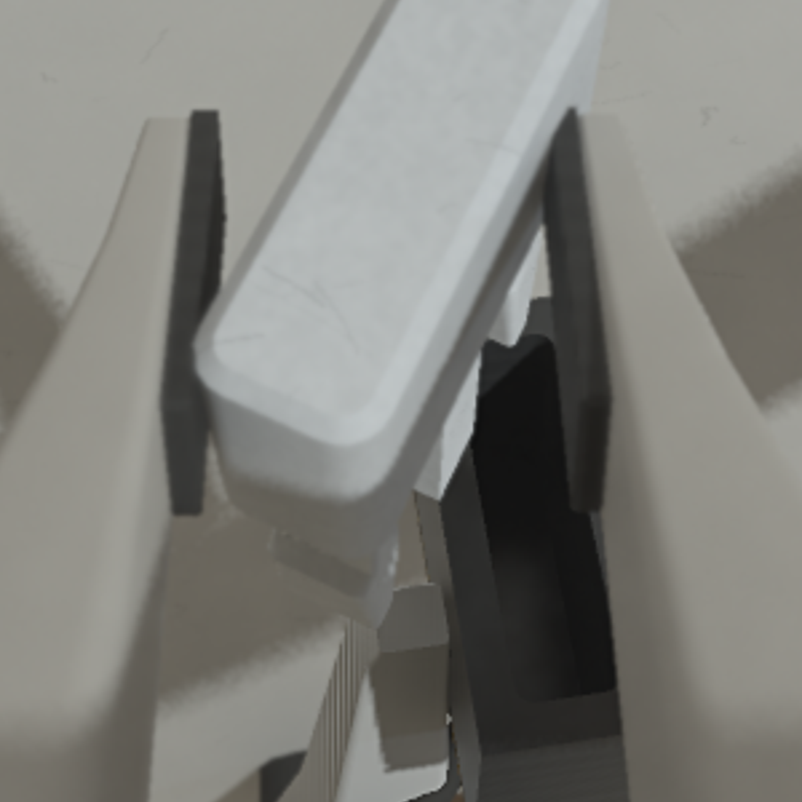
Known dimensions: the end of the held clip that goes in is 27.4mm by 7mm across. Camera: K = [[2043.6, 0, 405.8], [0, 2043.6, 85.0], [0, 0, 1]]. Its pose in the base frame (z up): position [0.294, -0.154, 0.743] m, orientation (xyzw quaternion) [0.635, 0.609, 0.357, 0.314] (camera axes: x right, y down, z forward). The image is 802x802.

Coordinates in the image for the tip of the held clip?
[409, 446]
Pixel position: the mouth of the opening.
[535, 508]
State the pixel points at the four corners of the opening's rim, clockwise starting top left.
[452, 345], [551, 331], [626, 688], [517, 705]
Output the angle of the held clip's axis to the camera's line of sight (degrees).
19
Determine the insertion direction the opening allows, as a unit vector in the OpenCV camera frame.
[0.00, 0.54, 0.84]
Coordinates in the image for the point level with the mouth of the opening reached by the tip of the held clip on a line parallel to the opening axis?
[409, 521]
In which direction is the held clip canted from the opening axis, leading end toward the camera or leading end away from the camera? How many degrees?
4° away
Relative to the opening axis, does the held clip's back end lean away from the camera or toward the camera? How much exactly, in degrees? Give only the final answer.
4° toward
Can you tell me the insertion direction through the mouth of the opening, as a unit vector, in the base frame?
[1.00, 0.00, -0.01]
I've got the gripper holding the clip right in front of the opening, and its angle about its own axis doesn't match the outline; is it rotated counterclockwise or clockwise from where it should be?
It's rotated 34° clockwise from where it should be.
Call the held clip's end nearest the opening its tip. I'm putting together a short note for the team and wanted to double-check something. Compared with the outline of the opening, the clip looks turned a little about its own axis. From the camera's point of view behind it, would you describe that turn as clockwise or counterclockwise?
Clockwise
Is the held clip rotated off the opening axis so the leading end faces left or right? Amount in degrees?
1° left
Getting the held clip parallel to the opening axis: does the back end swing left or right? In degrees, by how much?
1° left
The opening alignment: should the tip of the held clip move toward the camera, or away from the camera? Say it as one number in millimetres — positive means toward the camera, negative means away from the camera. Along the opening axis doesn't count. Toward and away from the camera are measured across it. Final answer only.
-1.7
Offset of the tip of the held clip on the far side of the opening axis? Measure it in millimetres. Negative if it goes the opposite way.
-1.7
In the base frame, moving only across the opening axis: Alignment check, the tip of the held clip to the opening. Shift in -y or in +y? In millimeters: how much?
9.4 mm +y
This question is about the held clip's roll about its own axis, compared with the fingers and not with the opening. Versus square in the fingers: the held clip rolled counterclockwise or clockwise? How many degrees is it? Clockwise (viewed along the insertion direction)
26° clockwise
